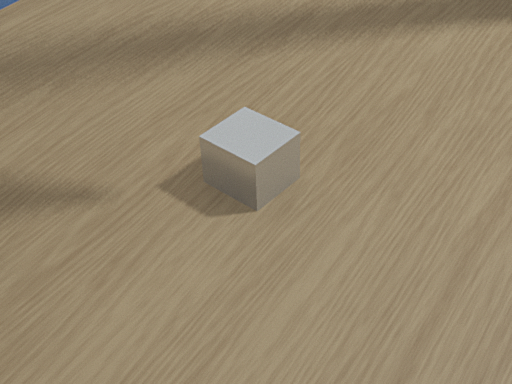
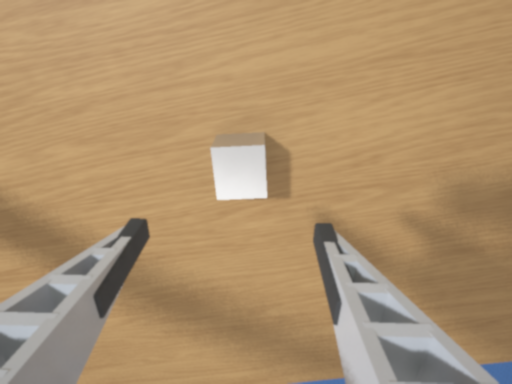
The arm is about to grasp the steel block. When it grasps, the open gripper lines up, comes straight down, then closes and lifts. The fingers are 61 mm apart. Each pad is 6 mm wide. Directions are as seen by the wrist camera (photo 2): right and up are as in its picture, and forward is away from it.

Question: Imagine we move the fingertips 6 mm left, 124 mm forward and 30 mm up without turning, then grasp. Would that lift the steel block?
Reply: Yes

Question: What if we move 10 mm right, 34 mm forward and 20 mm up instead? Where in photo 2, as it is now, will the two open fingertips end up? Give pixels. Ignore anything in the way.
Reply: [194, 178] and [320, 181]

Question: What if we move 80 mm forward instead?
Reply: [193, 213] and [289, 215]

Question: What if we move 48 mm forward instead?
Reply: [181, 217] and [296, 220]

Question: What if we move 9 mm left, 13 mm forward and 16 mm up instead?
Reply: [138, 186] and [284, 189]

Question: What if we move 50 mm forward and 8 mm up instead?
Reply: [182, 202] and [295, 205]

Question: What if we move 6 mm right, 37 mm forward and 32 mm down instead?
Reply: [186, 284] and [310, 288]

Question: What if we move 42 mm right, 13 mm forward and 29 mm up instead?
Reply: [260, 155] and [408, 158]

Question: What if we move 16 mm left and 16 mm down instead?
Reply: [105, 271] and [269, 275]
